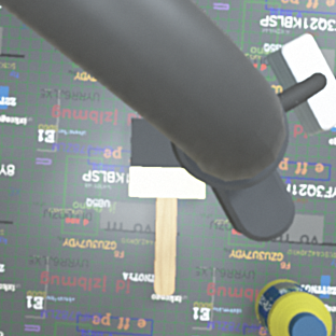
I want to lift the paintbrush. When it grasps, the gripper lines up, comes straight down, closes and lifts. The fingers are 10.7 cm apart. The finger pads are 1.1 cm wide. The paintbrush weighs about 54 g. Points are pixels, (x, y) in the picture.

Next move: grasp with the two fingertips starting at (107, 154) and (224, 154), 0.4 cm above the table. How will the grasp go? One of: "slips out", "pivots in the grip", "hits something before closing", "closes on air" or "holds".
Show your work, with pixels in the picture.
Way in: clear.
The fingers overlap it by 0.8 cm from their tips.
Width at the pads: 6.7 cm
Once gripped, the pads press on it head-on.
Weight: about 54 g
Center of mass: (166, 185), 2.8 cm horizontally from the middle of where it's gripped
The pads can hold that.
Answer: holds
